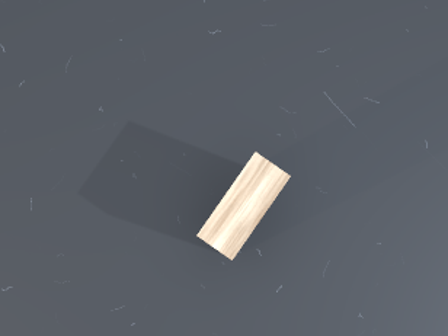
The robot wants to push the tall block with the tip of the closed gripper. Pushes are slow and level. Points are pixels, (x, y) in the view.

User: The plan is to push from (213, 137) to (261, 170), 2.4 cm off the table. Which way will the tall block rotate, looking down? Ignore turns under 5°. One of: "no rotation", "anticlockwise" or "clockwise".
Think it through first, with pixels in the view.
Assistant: In the view, it goes mostly right.
The center of mass is at (242, 209).
The push's line passes above the center of mass.
Pushing right, above the center of mass, turns it clockwise.
Answer: clockwise
